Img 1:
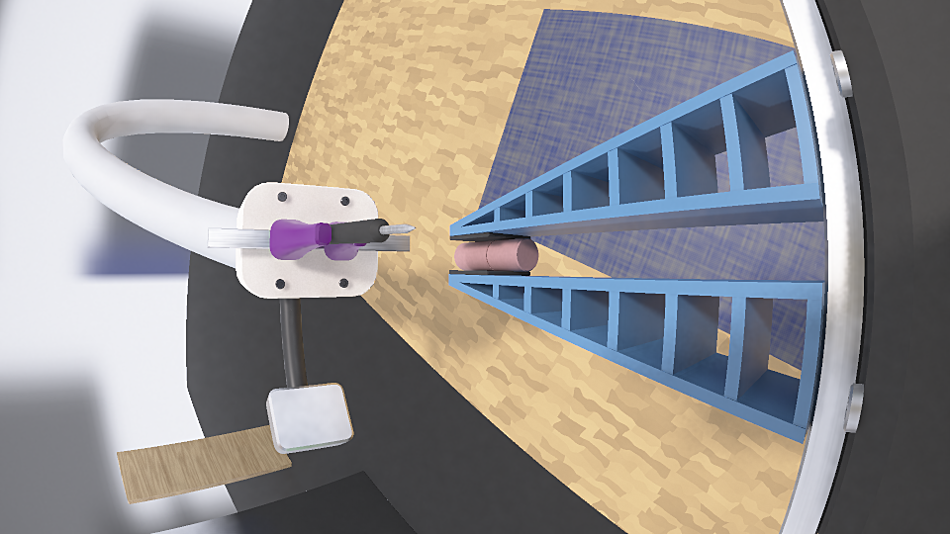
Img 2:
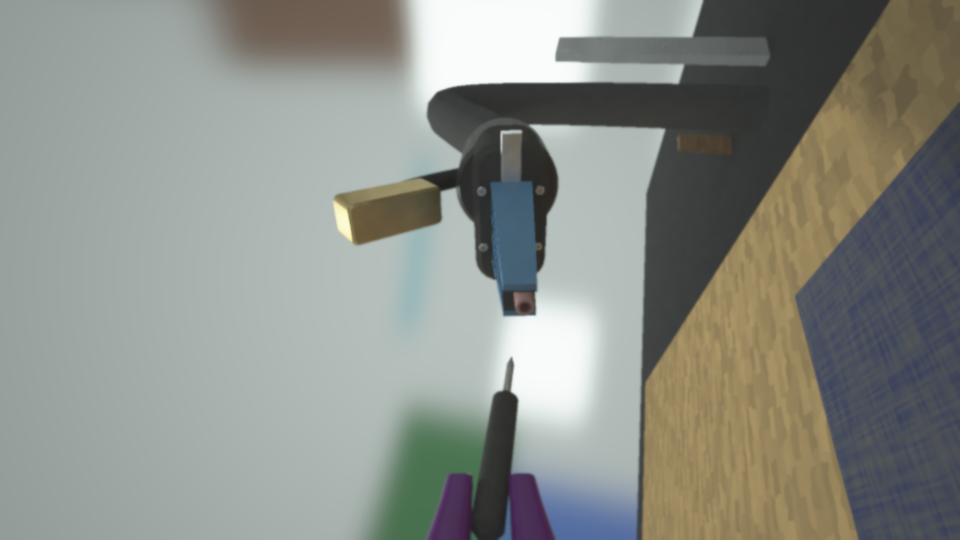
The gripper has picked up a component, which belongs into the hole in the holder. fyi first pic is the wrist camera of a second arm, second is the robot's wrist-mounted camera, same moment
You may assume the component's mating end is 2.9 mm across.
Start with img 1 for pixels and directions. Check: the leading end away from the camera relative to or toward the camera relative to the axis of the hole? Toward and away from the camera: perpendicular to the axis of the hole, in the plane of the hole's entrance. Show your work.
Img 1: leading end at (415, 227), hole at (464, 256)
Img 2: leading end at (511, 356), hole at (525, 307)
Let g be the gap along the axis, d the offset away from img 1's camera, and s the offset downward in img 1
s ≈ -9.4 mm
In img 1 it looks 14.6 mm out along the axis: 0.58 g - 0.81 d - 0.06 s = 14.6
In img 2 it looks 16.4 mm out along the axis: 0.56 g + 0.21 d - 0.8 s = 16.4
Solving: g = 17.6 mm, d = -4.7 mm
Final answer: toward
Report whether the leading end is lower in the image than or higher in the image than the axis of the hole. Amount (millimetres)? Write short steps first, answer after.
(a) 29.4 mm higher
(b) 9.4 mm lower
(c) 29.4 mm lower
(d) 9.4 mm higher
Leading end at (415, 227), hole at (464, 256)
Gap along the axis ≈ 17.6 mm
Pushed straight in, it lands at (447, 222)
Its miss has a component of 35.3 px up in the image
Scale that way ≈ 3.77 px/mm
Offset = 35.3 / 3.77 = 9.4 mm
Final answer: d
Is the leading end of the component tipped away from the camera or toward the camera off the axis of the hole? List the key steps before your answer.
Leading end at (415, 227)
50 mm back along its center line: (341, 233)
If it were straight, that would be at (357, 237)
The difference has a component of 15.6 px toward the camera
At about 2.3 px/mm, that's 15.6 / 2.3 = 6.8 mm
Its rear end leans asin(6.8 / 50) = 8° that way, so its leading end points away from the camera
Final answer: away
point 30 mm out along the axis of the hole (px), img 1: (412, 258)
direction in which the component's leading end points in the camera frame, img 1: [0.72, 0.02, -0.70]
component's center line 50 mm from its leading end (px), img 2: (492, 491)
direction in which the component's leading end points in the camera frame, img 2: [0.14, -0.51, 0.85]
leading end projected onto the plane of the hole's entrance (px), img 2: (509, 326)
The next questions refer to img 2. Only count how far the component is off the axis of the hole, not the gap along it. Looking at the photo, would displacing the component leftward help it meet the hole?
No
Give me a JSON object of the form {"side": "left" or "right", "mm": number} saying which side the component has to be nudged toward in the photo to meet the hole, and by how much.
{"side": "right", "mm": 6.5}
